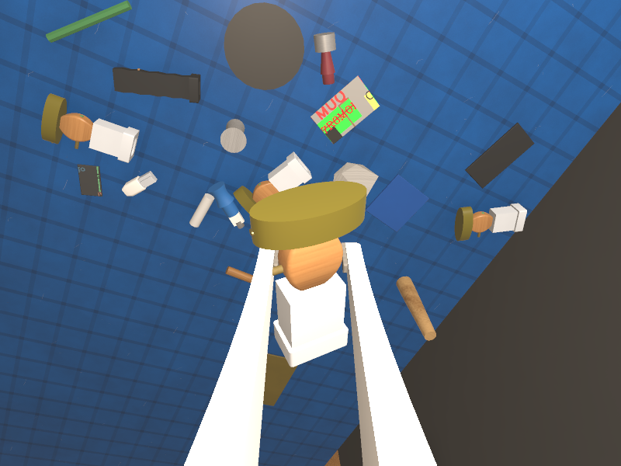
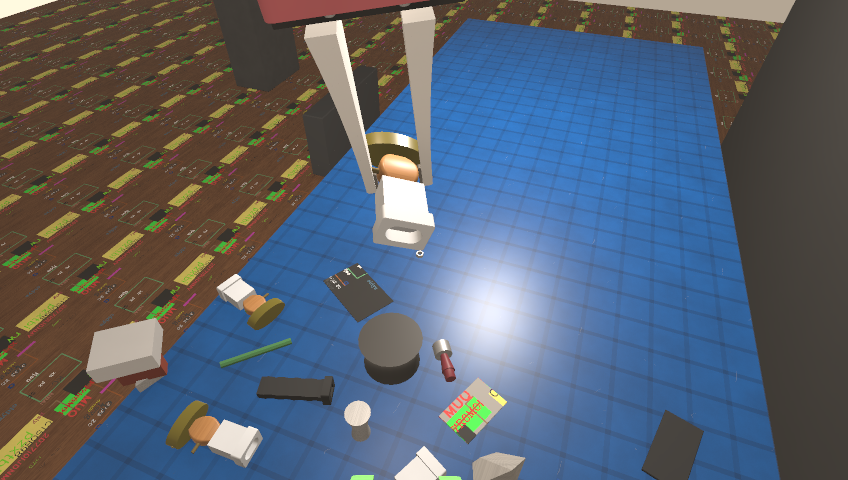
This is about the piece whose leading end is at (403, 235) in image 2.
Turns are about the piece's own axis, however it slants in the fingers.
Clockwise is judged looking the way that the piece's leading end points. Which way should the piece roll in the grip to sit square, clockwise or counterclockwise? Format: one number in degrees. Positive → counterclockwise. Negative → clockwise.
-25.8
